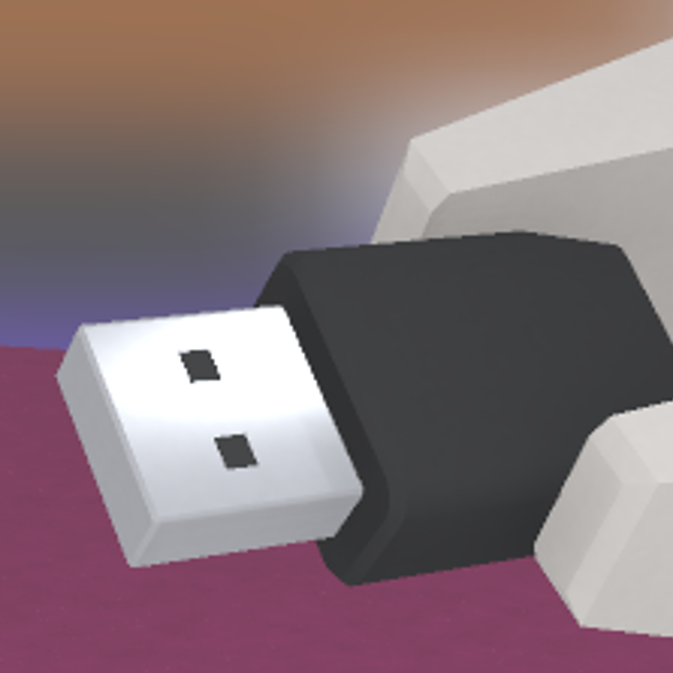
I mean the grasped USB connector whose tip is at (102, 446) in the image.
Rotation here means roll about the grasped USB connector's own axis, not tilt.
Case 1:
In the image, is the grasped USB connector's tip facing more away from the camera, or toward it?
toward
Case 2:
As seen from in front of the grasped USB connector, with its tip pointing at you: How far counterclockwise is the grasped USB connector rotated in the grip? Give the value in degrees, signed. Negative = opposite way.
-12
